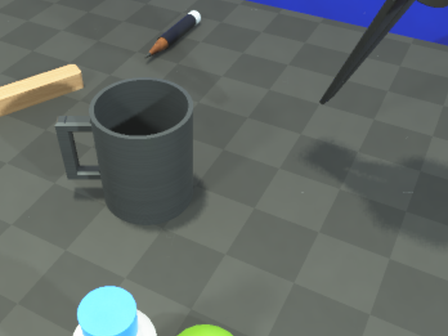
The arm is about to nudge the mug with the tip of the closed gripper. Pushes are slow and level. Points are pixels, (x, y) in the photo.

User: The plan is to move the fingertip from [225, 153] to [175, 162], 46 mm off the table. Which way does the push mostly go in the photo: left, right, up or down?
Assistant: left

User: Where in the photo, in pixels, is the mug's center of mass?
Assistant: [138, 158]

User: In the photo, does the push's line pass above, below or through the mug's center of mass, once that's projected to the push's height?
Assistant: Below it

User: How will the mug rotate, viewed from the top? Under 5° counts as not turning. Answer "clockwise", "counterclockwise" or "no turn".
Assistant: clockwise
